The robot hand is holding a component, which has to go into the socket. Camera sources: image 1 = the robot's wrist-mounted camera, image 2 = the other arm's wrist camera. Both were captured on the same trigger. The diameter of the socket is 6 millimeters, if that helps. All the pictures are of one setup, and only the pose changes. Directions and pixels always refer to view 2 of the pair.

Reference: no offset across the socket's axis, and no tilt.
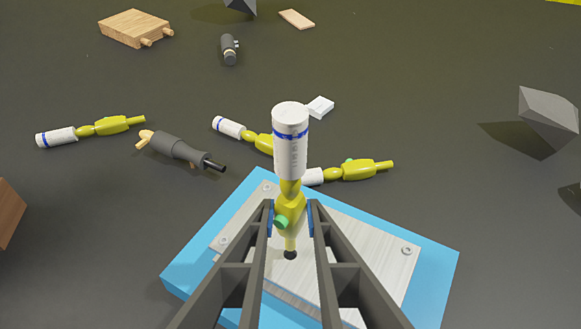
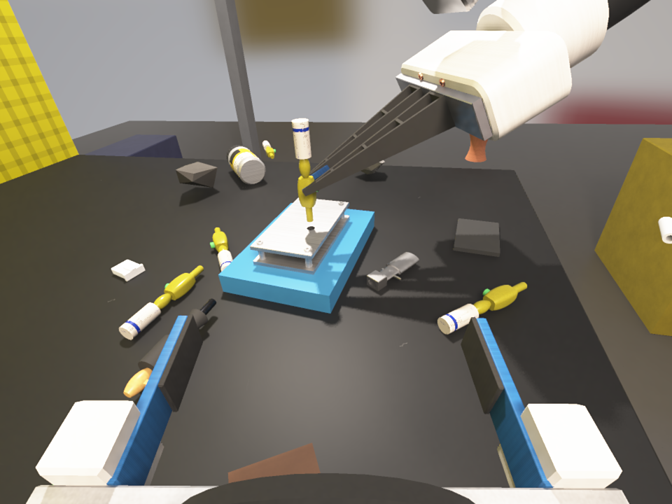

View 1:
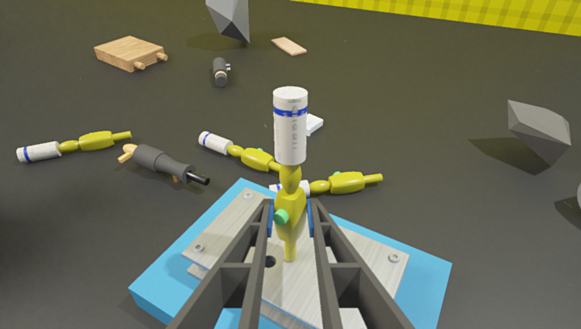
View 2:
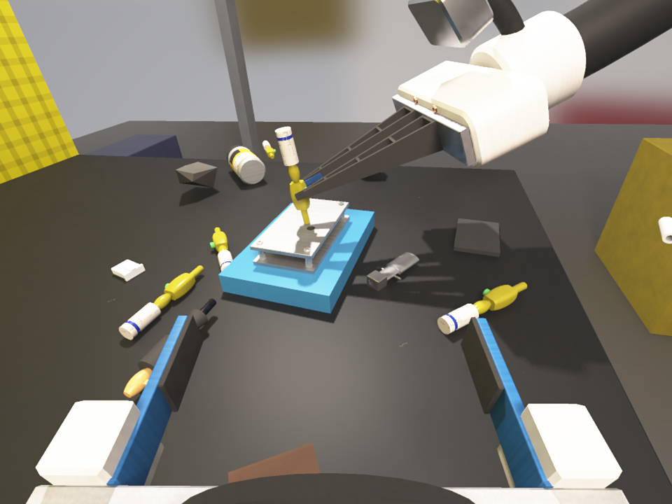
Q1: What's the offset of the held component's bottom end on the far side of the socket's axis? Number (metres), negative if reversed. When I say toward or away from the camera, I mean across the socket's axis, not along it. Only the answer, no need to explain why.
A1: 0.0091
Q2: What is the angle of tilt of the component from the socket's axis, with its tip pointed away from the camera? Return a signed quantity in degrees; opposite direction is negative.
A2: 1
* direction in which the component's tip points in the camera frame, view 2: [0.18, 0.81, 0.56]

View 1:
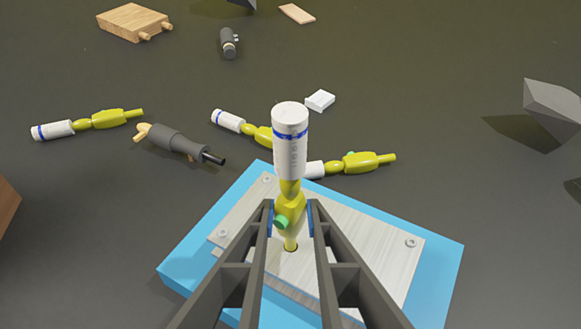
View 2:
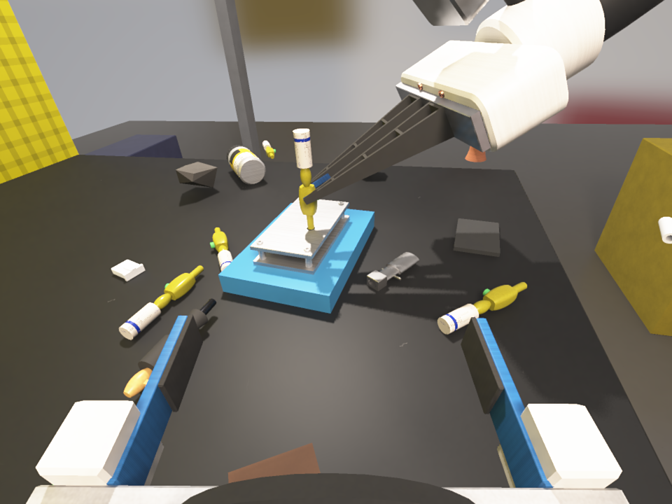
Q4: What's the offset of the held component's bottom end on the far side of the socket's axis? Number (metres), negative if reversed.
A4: -0.0002
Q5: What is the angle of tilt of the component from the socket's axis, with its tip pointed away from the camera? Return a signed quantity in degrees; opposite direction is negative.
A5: 0
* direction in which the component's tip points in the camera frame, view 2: [0.05, 0.83, 0.55]

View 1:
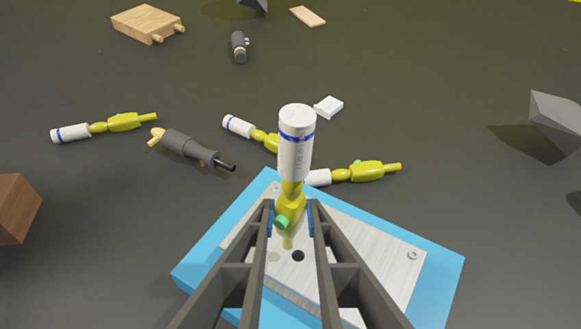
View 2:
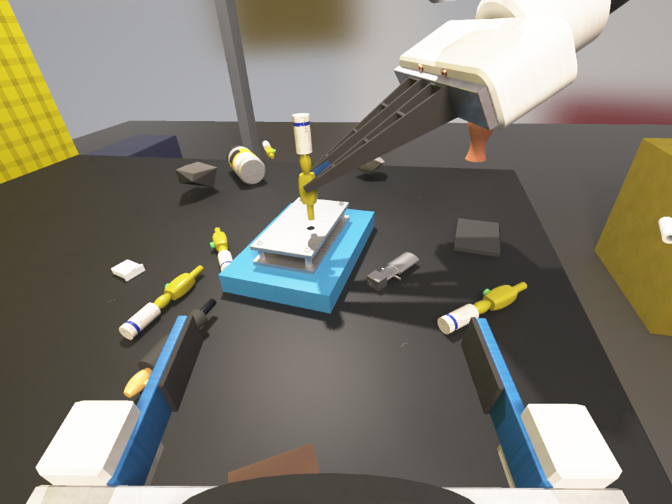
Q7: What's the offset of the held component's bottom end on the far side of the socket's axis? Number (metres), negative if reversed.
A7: -0.0049
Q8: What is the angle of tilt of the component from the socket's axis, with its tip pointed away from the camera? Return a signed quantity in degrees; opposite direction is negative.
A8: -3
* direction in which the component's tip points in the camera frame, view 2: [0.06, 0.86, 0.51]

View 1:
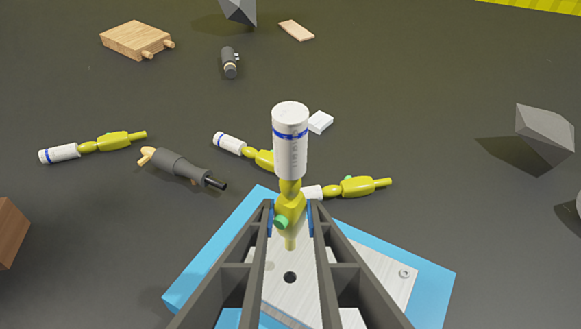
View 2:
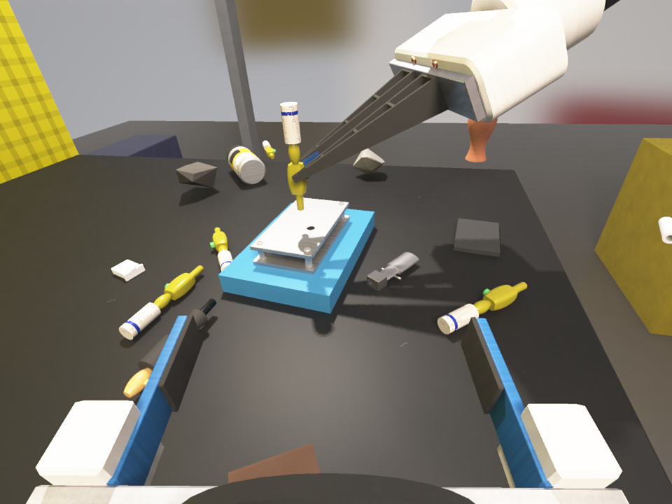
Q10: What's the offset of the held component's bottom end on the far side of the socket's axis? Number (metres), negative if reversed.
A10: -0.0002
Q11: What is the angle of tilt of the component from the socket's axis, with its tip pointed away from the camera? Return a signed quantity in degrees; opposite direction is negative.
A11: 0
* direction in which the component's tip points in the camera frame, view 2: [0.05, 0.83, 0.55]

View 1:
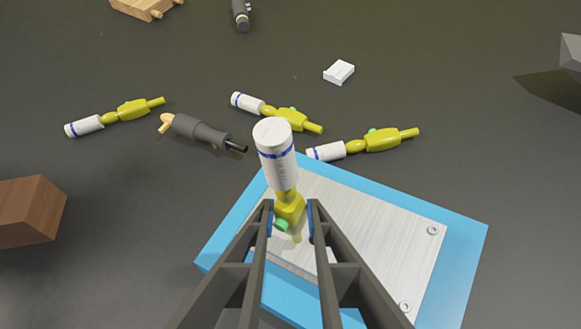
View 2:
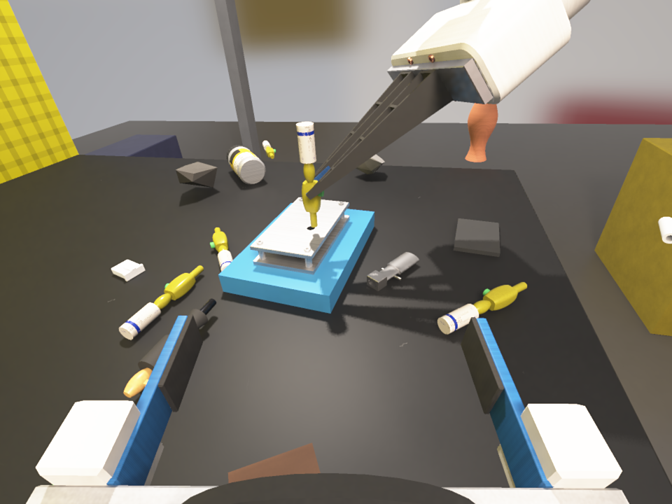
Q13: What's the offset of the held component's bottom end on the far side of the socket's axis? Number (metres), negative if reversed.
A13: -0.0079
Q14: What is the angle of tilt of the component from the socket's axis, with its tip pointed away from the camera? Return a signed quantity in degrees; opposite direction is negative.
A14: 0
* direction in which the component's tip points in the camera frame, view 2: [0.05, 0.83, 0.55]
